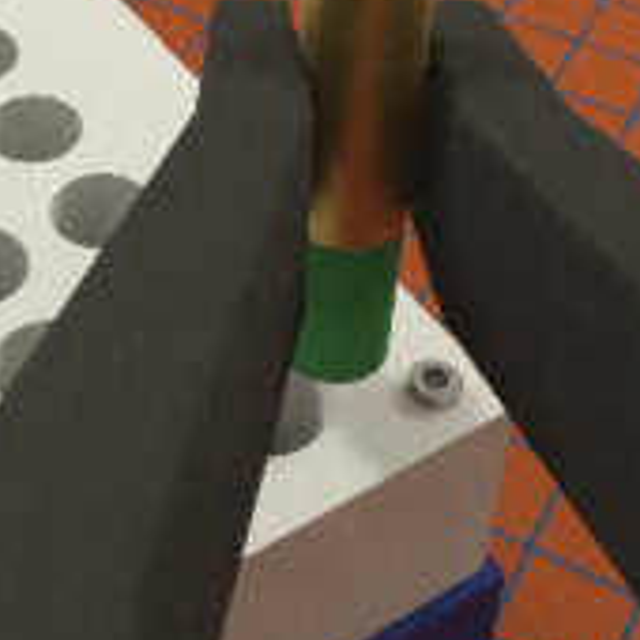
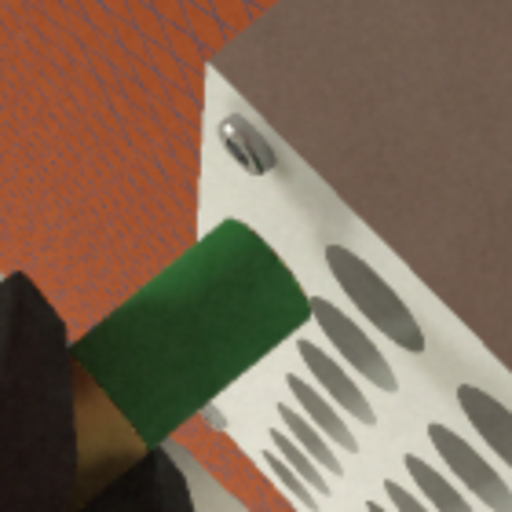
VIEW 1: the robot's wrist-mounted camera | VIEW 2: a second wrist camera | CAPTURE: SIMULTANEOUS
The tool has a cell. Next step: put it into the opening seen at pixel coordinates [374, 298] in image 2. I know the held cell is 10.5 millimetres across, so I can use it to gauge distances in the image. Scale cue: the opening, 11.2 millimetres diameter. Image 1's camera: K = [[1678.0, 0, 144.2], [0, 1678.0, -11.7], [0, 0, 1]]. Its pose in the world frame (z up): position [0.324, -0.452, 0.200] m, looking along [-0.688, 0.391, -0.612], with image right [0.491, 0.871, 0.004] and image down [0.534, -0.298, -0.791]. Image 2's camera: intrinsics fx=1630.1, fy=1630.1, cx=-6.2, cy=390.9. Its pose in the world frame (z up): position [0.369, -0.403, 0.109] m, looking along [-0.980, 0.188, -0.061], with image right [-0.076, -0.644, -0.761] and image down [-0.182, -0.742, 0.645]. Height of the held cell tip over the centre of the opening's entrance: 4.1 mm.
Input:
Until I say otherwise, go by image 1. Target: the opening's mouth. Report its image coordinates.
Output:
(266, 406)
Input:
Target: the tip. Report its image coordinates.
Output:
(332, 343)
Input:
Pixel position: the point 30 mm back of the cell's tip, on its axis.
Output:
(358, 92)
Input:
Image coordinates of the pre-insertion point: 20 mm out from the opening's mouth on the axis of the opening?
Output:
(278, 257)
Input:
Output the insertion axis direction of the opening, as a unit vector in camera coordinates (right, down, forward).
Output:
[0.00, 0.79, 0.61]
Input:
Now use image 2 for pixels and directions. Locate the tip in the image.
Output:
(271, 265)
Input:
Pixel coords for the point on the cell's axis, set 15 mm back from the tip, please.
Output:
(126, 385)
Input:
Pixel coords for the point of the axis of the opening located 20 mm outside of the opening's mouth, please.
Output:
(182, 463)
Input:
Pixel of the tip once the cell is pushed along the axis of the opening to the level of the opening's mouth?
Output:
(309, 233)
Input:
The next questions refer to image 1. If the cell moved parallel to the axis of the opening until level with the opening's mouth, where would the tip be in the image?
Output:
(329, 372)
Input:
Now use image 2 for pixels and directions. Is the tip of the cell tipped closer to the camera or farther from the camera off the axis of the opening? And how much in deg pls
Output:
Closer, 2°
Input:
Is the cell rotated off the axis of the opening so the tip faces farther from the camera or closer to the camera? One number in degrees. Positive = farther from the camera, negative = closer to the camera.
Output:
-2
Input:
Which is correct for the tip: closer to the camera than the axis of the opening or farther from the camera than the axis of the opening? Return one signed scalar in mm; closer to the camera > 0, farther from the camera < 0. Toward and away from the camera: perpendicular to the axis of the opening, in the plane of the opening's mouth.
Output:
-1.3
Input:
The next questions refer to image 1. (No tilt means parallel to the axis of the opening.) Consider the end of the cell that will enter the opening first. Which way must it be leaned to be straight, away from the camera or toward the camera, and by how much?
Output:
Away from the camera, 2°
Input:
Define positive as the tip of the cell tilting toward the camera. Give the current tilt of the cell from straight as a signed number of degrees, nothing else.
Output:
2
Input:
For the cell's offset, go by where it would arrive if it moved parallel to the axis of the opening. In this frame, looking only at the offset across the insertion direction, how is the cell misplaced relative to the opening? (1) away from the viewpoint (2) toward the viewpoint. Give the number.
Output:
1
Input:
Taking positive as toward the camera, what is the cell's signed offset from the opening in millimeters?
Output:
-4.9 mm
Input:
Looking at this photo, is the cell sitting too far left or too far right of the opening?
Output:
It's sitting too far right.
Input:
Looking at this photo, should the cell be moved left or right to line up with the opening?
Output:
It should be moved left.
